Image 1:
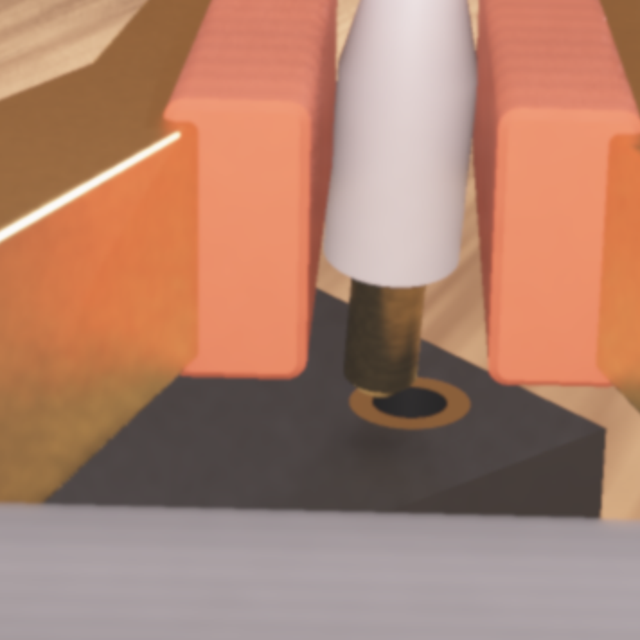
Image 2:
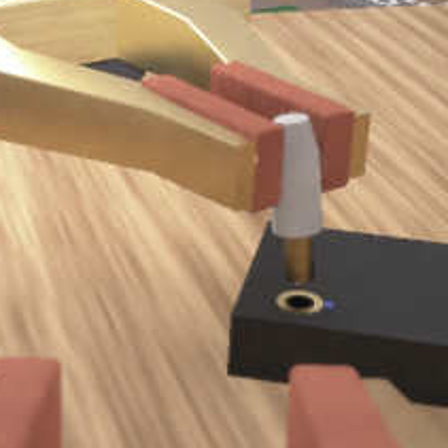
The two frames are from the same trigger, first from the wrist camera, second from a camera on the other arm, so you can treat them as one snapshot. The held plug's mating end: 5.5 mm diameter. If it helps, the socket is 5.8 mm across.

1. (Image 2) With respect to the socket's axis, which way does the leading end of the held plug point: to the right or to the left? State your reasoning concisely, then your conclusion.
Leading end at (300, 280)
30 mm back along its center line: (291, 132)
If it were straight, that would be at (314, 136)
The difference has a component of 23.3 px to the left
At about 5.4 px/mm, that's 23.3 / 5.4 = 4.3 mm
Its top leans asin(4.3 / 30) = 8° that way, so its leading end points to the right
So: right
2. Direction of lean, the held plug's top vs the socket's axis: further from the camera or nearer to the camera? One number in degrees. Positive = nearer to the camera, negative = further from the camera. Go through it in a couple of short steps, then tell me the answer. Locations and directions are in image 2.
Leading end at (300, 280)
30 mm back along its center line: (291, 132)
If it were straight, that would be at (314, 136)
The difference has a component of 4.0 px further from the camera
At about 1.98 px/mm, that's 4.0 / 1.98 = 2.0 mm
Its top leans asin(2.0 / 30) = 4° that way, so its leading end points nearer to the camera
So: -4
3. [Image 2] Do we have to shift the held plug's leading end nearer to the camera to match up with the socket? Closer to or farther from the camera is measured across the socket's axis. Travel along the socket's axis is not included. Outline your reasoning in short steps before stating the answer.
Image 2: leading end at (300, 280), socket at (299, 302)
Image 1: leading end at (379, 382), socket at (409, 402)
Let g be the gap along the axis, d the offset away from image 2's camera, and s the offset to the right in image 2
s ≈ -0.2 mm
In image 2 it looks 4.3 mm out along the axis: 0.88 g + 0.48 d = 4.3
In image 1 it looks 1.4 mm out along the axis: 0.91 g - 0.31 d + 0.29 s = 1.4
Solving: g = 2.9 mm, d = 3.7 mm
So: yes
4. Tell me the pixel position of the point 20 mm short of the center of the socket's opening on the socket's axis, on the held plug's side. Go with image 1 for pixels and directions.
(417, 151)
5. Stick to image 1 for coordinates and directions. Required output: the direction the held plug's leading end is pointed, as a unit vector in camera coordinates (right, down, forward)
[-0.09, 0.92, 0.38]
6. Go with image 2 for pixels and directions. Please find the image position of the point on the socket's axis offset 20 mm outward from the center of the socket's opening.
(309, 208)
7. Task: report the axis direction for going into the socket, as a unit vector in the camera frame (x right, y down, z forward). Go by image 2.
[-0.04, 0.82, 0.56]
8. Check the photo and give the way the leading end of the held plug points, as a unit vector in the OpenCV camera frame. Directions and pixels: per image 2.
[0.10, 0.87, 0.49]
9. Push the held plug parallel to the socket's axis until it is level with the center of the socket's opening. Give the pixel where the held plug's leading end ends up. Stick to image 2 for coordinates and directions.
(299, 293)
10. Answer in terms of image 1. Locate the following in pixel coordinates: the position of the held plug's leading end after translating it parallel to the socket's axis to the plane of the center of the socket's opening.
(378, 417)
